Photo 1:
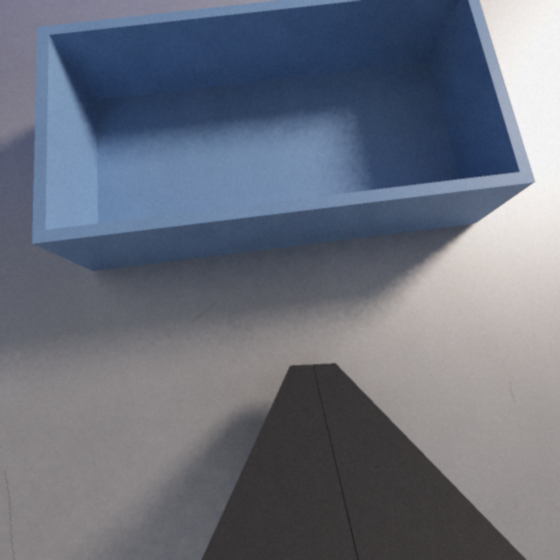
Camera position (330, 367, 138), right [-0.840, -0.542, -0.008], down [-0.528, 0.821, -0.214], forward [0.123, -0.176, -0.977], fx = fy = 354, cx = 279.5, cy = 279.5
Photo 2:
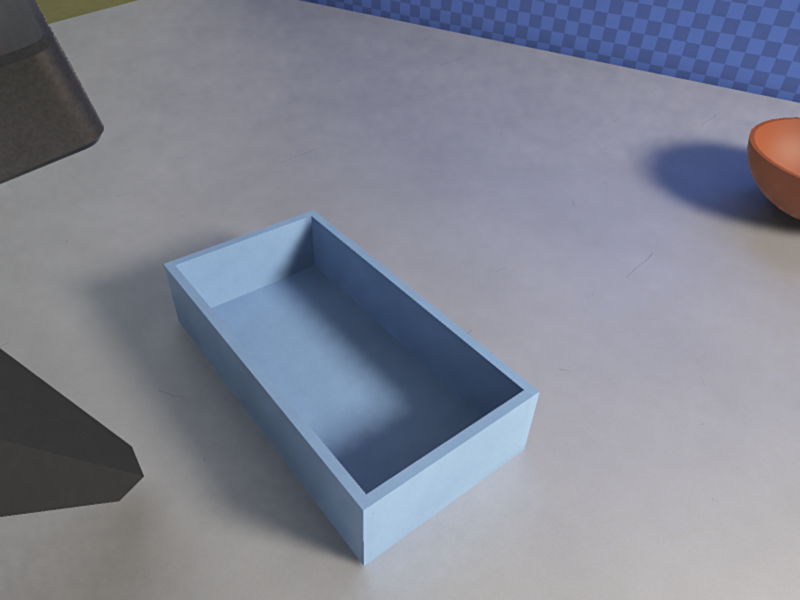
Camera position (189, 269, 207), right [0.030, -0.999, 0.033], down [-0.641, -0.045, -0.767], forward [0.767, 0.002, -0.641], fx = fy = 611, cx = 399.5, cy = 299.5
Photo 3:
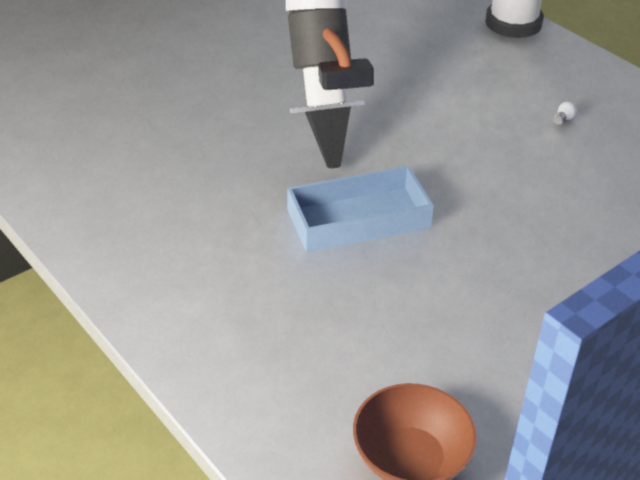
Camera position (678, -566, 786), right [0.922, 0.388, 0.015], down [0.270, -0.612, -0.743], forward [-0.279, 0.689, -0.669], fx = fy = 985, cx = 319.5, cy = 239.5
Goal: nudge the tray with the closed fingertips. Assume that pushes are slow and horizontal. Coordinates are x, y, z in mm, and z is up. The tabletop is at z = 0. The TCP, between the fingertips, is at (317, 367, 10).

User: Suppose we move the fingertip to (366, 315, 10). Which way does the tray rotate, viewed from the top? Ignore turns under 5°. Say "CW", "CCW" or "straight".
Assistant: straight

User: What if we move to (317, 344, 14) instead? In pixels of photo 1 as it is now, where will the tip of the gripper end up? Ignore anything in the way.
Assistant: (347, 321)

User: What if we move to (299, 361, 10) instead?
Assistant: (366, 393)
